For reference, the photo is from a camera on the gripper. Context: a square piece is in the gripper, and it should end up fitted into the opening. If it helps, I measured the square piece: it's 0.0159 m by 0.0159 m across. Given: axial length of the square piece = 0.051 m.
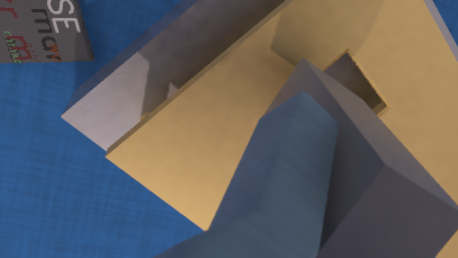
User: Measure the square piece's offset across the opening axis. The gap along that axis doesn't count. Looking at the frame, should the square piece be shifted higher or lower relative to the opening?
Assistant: Lower
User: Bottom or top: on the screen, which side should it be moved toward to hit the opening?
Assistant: bottom
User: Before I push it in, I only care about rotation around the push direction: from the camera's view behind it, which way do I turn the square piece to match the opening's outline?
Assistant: Clockwise
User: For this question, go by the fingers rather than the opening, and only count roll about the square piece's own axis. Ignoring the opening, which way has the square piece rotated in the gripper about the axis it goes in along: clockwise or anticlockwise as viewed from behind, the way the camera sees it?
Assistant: anticlockwise
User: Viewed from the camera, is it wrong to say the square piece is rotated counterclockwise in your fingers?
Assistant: No
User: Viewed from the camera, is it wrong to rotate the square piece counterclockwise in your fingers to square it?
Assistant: Yes
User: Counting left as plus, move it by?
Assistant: -9.0 mm
